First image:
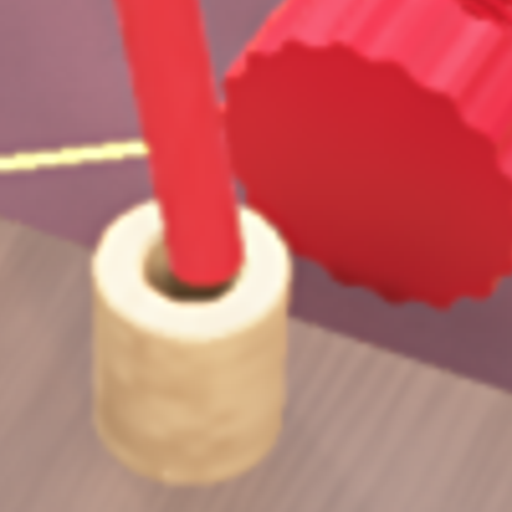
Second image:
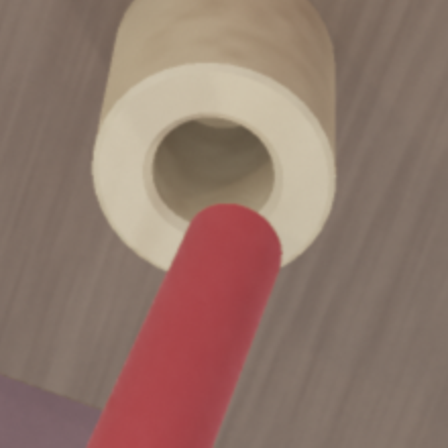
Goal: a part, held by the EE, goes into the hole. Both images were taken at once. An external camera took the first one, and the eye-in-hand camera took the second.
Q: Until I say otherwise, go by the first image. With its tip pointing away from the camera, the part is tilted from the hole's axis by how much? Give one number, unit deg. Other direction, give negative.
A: -1
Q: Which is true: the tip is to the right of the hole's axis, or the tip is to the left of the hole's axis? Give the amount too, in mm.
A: right, 1 mm
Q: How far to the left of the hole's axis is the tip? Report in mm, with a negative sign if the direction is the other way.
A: -1
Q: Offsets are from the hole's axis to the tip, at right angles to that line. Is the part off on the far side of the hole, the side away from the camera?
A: No
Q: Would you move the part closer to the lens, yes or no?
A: No
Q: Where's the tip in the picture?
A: x=207, y=255
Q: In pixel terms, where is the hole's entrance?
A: x=192, y=263
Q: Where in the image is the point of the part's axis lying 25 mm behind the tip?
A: x=159, y=14
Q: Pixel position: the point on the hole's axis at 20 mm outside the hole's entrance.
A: x=197, y=76
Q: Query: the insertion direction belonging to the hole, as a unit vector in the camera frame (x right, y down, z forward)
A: [0.00, 0.74, 0.68]
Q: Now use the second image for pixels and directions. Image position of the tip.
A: x=233, y=248
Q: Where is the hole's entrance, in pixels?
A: x=212, y=176
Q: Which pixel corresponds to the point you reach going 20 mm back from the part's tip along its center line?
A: x=159, y=425
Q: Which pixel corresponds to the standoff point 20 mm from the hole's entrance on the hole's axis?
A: x=196, y=345
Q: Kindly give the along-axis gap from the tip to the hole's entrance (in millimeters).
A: 4 mm
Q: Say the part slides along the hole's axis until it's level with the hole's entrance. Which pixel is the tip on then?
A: x=235, y=217
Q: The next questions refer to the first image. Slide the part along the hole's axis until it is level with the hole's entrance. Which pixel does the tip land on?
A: x=206, y=291
